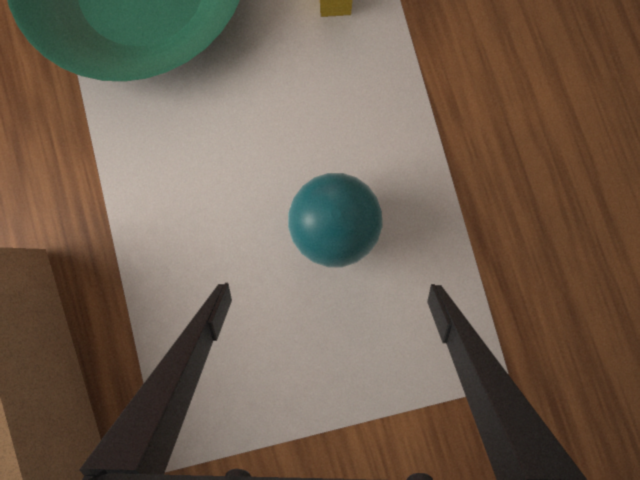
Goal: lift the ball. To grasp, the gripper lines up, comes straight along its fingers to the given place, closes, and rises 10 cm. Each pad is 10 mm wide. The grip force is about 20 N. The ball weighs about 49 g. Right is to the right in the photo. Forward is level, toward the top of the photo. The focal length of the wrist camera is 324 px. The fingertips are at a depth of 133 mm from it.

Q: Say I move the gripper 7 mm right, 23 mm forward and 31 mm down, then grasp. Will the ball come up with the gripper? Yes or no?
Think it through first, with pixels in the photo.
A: Open fingertips: (262, 239) and (421, 239)
Their height above the table: 47 mm
Way in: clear.
The fingers overlap it by 3 mm from their tips.
They meet a corner or a slope.
That's too steep for friction to hold.
Answer: No

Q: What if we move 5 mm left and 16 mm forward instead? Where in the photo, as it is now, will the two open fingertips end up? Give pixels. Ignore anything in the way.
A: (218, 253) and (414, 254)
